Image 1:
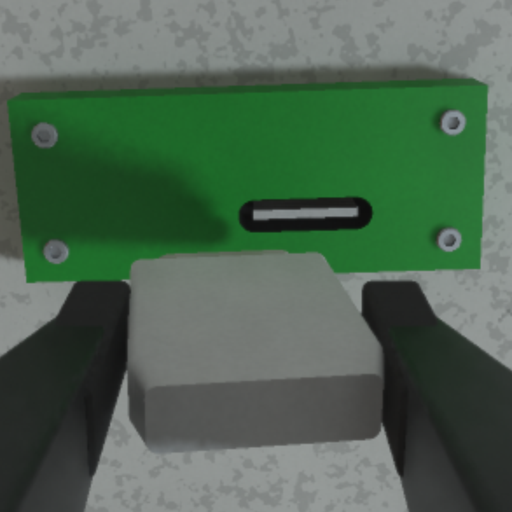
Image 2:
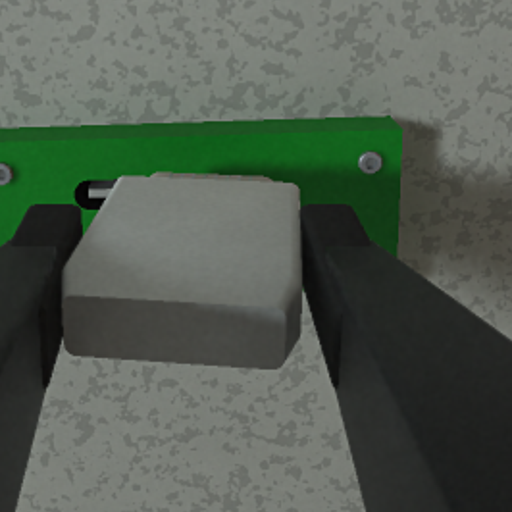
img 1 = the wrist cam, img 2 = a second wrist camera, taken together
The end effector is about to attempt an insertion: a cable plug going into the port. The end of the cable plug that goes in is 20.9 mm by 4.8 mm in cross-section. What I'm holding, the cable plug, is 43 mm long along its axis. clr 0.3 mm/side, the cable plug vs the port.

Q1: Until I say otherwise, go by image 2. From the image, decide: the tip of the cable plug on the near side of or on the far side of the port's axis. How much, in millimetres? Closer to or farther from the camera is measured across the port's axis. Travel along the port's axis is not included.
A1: near side, 5.8 mm
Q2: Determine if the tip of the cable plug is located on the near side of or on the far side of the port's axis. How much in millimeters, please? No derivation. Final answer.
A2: near side, 5.8 mm
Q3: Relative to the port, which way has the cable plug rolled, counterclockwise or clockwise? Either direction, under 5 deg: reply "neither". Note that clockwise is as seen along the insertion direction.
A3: neither
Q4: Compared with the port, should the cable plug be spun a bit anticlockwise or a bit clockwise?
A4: anticlockwise
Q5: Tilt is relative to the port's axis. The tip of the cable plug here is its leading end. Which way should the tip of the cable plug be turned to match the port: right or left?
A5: Left
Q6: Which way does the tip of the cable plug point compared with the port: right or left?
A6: Right
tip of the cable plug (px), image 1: (224, 266)
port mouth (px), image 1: (305, 214)
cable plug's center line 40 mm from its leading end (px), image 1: (261, 397)
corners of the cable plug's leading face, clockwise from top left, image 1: (154, 254), (292, 248), (292, 278), (155, 284)
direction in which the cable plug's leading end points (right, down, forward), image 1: [-0.12, -0.25, 0.96]
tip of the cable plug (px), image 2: (211, 188)
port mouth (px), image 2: (136, 193)
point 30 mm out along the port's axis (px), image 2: (121, 273)
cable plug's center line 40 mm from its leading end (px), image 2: (176, 316)
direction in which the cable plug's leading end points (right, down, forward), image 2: [0.12, -0.27, 0.95]
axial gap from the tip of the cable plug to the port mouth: 10.5 mm
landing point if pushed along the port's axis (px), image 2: (209, 166)
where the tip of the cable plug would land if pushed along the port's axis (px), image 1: (225, 244)
